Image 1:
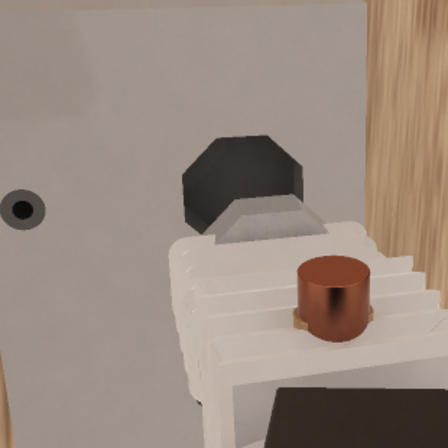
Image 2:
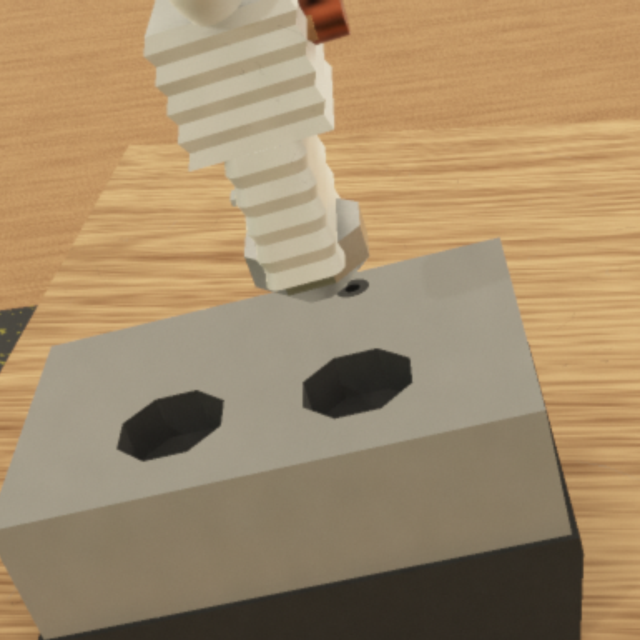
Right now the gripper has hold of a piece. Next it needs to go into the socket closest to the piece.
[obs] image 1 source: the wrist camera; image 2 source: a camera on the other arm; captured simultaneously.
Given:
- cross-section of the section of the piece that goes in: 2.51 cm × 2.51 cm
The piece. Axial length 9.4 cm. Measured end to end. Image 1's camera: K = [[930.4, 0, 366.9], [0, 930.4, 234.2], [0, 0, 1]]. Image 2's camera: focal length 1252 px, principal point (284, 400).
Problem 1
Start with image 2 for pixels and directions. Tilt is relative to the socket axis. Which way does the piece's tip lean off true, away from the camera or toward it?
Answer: Away
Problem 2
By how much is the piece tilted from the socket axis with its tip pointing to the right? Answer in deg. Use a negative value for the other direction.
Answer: 1.7
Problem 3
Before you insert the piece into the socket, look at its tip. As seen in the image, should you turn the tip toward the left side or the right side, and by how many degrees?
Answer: The left side, 1.7 degrees
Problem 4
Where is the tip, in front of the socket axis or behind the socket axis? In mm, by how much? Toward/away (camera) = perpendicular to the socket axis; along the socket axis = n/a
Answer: Behind, 0.5 mm
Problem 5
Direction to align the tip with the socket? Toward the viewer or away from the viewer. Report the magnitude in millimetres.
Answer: Toward, 0.5 mm
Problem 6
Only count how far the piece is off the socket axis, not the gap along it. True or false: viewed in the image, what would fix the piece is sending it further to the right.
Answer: True
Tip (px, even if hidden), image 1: (259, 245)
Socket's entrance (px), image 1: (244, 194)
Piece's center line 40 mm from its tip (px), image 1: (306, 351)
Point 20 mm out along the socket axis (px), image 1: (257, 228)
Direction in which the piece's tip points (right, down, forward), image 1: [-0.28, -0.39, 0.88]
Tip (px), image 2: (321, 286)
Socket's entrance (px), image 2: (356, 382)
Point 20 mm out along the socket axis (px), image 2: (333, 307)
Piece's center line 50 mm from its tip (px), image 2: (248, 74)
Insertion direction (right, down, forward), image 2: [0.28, 0.81, 0.52]
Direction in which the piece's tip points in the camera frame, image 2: [0.30, 0.78, 0.55]
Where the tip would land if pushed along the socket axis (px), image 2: (350, 382)
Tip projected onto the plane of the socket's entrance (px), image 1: (242, 200)
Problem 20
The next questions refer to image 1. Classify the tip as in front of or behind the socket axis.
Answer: Behind
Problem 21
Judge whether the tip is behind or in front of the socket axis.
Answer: Behind
